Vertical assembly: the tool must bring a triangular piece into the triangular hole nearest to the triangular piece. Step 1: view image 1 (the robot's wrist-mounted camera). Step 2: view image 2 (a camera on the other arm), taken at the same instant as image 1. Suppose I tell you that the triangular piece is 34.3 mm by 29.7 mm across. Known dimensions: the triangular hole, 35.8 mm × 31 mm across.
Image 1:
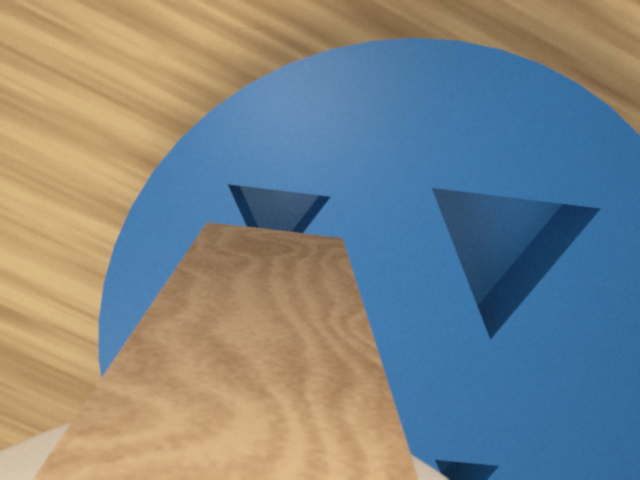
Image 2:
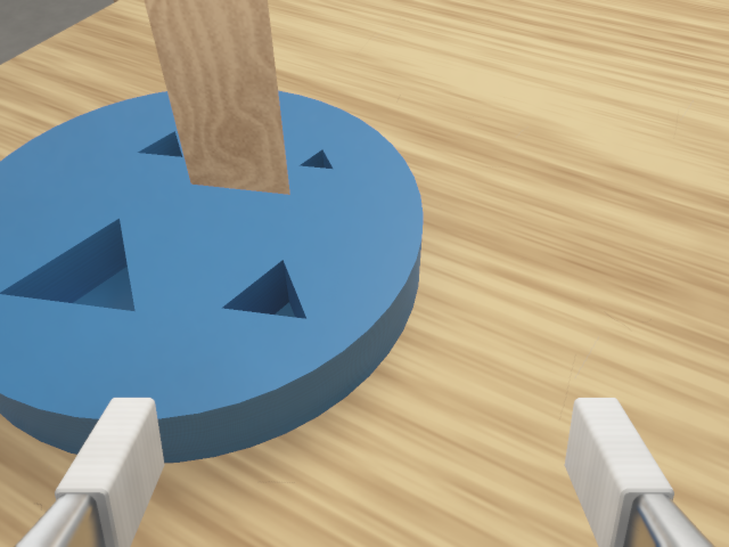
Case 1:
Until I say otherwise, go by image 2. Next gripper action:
It's lined up and straight, so guide it straight in.
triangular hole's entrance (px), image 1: [276, 219]
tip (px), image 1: [270, 267]
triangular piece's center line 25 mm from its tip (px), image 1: [266, 296]
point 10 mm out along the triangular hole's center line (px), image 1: [275, 225]
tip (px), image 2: [248, 171]
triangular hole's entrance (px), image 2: [270, 294]
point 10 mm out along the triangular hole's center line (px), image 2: [267, 278]
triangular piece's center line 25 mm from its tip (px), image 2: [237, 107]
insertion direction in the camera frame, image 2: [0.01, 0.69, 0.73]
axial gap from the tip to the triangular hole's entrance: 64 mm
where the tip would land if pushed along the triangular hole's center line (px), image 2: [270, 294]
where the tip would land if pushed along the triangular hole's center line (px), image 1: [276, 219]
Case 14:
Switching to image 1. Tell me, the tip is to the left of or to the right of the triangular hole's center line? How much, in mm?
0 mm
